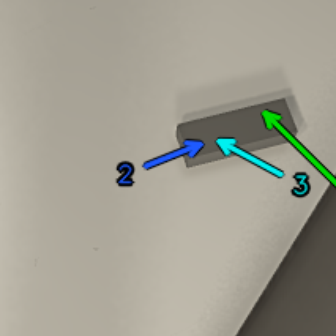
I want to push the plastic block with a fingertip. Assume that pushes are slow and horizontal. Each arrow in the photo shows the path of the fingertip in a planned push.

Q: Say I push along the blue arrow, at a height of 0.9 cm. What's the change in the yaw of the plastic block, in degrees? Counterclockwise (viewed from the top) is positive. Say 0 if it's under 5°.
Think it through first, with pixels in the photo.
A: The push goes from (146, 165) to (200, 144).
In the photo, it goes mostly right.
The center of mass is at (235, 132).
The push's line passes through the center of mass.
Pushing right, through the center of mass, slides it with almost no turn.
Answer: 0
